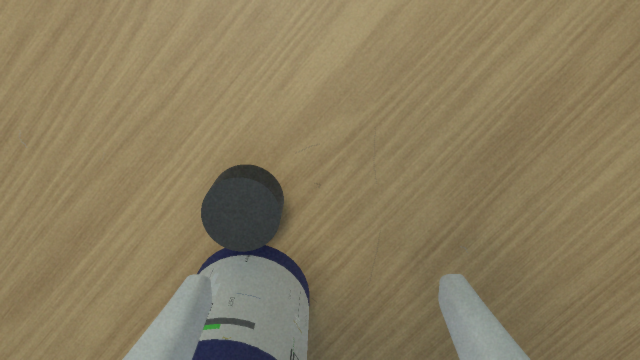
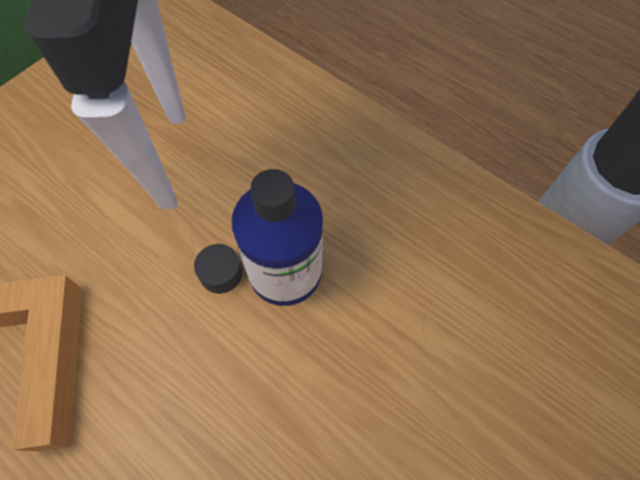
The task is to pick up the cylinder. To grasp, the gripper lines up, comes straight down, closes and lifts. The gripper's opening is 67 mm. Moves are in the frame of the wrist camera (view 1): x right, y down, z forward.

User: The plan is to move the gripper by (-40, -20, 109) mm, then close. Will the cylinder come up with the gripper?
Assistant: Yes
